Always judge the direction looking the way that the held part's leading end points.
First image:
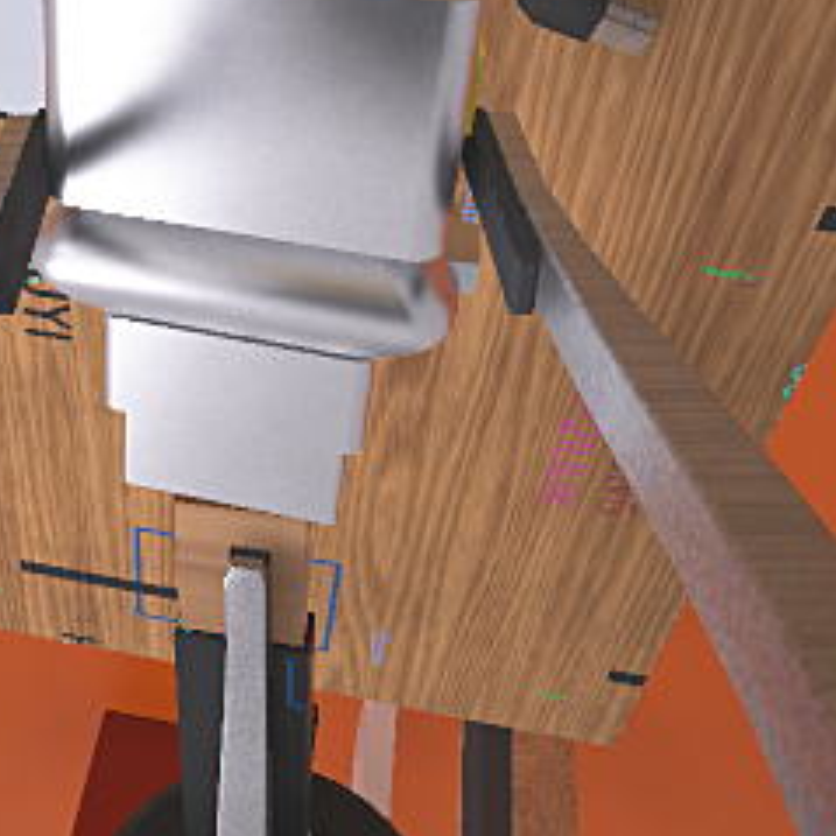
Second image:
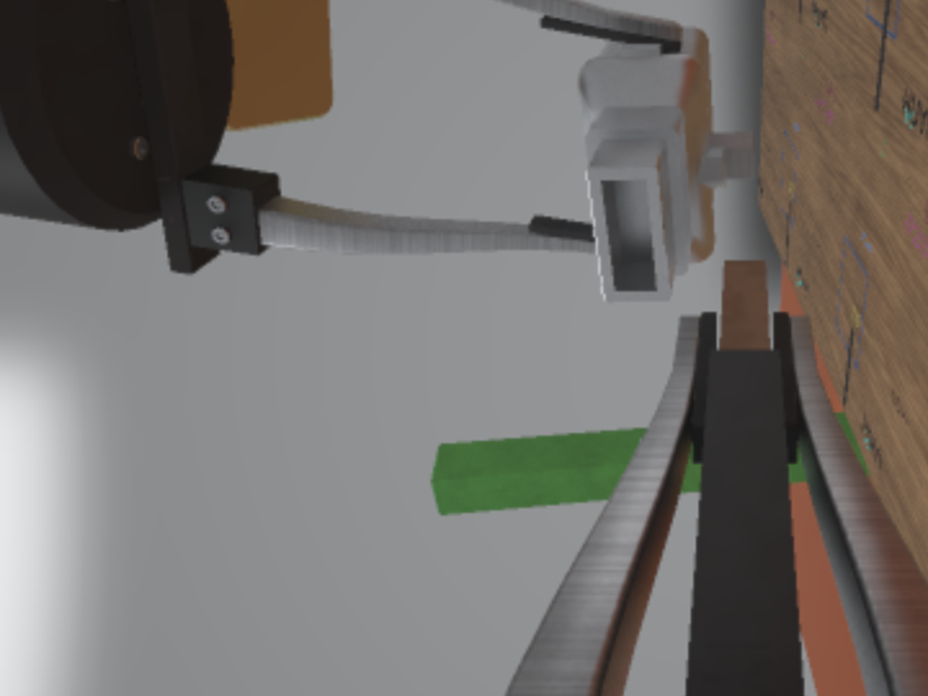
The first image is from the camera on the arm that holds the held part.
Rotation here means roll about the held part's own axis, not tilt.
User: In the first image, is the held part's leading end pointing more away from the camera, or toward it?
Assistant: Away
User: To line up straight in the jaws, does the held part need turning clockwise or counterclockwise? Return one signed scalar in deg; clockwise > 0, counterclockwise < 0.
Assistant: -12
